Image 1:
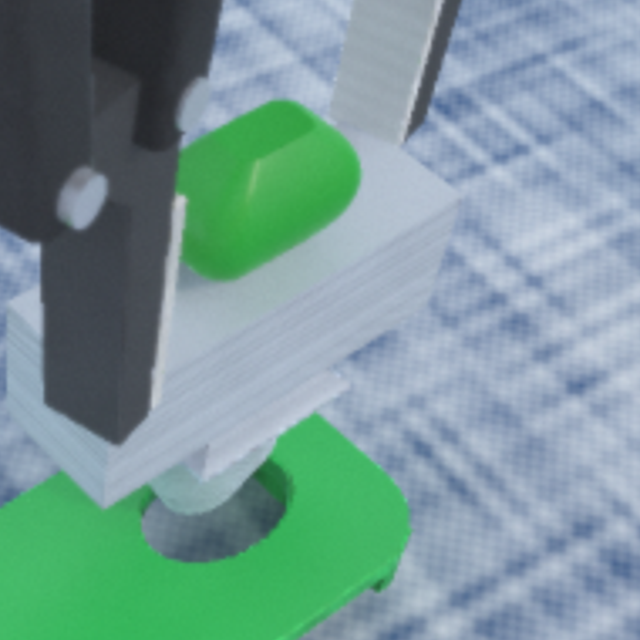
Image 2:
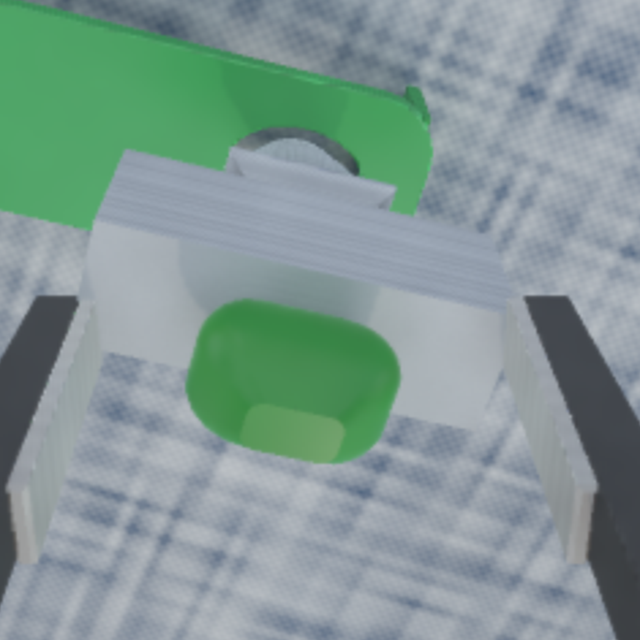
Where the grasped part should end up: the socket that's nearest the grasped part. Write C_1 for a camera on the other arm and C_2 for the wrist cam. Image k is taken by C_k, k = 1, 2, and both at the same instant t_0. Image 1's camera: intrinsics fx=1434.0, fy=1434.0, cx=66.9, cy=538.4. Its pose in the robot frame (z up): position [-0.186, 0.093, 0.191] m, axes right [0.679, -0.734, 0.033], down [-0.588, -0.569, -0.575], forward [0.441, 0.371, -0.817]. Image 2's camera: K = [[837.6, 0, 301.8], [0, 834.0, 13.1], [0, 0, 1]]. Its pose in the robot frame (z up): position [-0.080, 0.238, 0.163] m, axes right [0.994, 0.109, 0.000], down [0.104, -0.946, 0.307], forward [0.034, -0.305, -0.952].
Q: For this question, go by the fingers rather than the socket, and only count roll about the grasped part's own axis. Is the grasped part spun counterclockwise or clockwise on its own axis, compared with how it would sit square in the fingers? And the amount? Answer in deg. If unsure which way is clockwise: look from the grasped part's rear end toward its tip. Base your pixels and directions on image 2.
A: 15° clockwise
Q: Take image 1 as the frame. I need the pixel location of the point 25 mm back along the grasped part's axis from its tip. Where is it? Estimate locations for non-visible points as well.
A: [220, 375]
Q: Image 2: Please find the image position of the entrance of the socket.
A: [295, 171]
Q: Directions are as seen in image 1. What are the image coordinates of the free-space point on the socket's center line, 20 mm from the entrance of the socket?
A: [233, 417]
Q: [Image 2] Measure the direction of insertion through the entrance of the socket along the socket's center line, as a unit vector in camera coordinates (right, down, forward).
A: [0.00, -0.31, 0.95]
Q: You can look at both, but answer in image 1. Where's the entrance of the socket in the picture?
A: [216, 503]
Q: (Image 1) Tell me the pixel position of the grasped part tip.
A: [200, 486]
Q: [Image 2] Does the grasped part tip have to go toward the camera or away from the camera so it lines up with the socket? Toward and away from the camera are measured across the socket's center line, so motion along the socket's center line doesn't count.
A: away
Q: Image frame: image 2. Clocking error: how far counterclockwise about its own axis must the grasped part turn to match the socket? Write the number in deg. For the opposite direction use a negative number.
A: 0
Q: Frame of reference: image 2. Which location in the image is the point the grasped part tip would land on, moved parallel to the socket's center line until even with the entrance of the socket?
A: [296, 156]
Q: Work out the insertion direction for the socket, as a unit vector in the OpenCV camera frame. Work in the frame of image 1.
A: [-0.03, 0.58, 0.82]
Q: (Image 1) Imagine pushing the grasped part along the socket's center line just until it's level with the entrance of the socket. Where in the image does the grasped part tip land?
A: [199, 491]
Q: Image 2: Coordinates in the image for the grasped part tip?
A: [296, 159]
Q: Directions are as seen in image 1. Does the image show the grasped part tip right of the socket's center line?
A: no
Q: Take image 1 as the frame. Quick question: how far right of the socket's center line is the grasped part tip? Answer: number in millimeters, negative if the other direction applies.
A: -2.8
